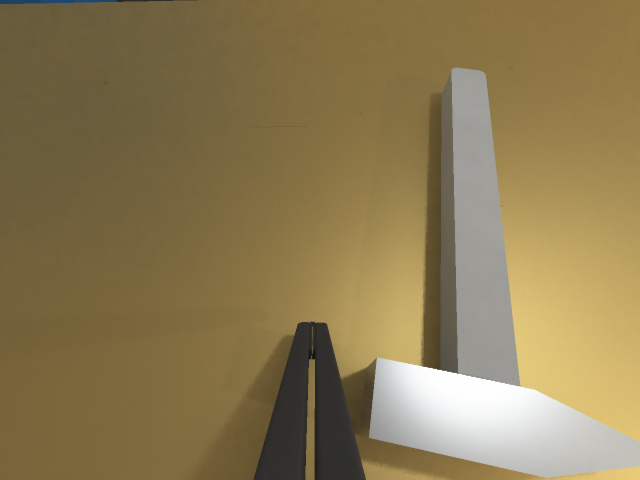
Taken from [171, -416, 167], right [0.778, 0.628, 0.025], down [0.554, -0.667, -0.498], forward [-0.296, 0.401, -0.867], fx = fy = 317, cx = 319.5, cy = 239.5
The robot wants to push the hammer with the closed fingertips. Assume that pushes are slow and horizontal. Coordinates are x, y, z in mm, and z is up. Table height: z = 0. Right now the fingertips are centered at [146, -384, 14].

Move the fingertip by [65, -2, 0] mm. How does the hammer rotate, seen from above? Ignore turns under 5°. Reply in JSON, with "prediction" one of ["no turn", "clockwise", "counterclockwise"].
{"prediction": "counterclockwise"}
